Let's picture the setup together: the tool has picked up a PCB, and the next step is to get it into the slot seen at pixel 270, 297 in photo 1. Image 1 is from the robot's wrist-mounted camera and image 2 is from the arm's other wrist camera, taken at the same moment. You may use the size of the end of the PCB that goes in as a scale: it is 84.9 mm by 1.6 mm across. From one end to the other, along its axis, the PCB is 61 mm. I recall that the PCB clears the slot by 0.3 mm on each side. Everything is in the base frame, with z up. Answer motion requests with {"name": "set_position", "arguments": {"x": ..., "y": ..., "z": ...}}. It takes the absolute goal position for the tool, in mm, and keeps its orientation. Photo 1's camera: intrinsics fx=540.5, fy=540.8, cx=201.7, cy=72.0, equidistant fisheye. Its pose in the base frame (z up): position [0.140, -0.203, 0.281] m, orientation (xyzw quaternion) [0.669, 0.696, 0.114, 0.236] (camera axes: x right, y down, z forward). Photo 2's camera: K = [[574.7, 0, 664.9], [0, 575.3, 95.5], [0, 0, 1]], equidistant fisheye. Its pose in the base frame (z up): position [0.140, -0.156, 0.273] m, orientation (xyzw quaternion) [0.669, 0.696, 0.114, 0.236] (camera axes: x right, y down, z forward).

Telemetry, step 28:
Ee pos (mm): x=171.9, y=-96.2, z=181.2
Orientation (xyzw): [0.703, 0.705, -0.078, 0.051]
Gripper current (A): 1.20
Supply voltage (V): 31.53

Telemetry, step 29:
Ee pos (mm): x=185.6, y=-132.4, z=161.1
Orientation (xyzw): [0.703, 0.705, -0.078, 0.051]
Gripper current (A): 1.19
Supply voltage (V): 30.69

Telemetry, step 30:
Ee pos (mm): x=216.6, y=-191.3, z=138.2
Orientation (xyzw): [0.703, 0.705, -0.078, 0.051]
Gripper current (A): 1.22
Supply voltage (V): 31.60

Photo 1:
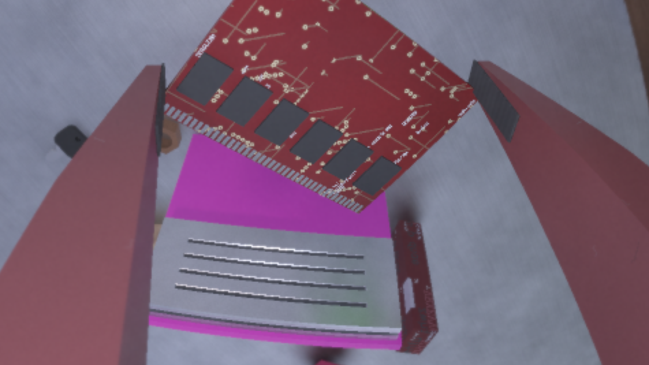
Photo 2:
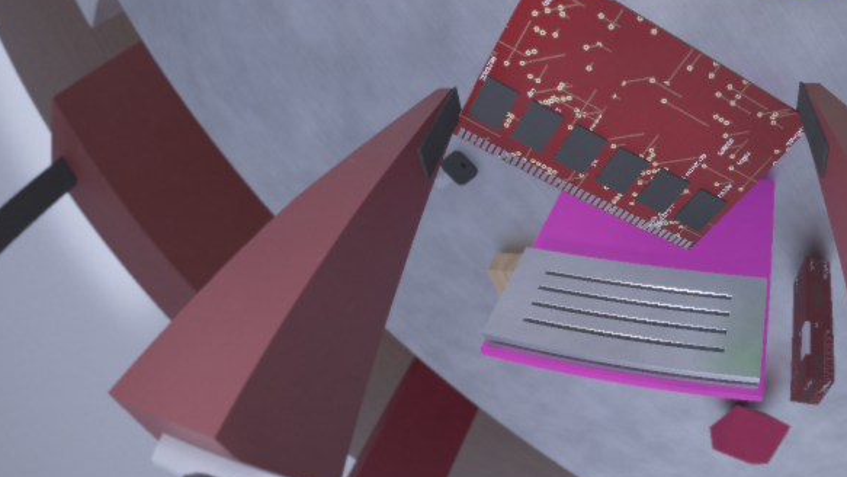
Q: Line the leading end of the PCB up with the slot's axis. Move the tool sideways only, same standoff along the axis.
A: {"name": "set_position", "arguments": {"x": 216.6, "y": -184.3, "z": 127.1}}
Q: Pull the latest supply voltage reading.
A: 31.60 V
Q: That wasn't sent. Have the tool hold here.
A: {"name": "set_position", "arguments": {"x": 216.6, "y": -191.3, "z": 138.2}}
